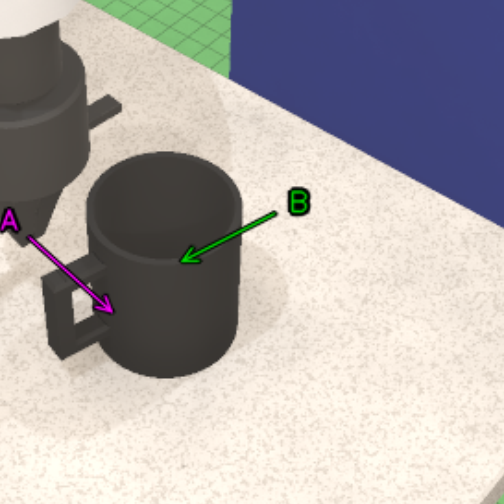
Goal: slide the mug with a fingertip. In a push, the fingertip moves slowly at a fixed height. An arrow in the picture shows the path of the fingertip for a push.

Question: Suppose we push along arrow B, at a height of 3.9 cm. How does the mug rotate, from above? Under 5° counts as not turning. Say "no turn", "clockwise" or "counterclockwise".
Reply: no turn

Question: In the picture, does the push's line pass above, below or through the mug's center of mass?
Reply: Through it

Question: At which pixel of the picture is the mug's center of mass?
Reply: [154, 279]

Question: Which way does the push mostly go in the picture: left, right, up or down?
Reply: left

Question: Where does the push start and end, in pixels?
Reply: From [274, 213] to [182, 261]
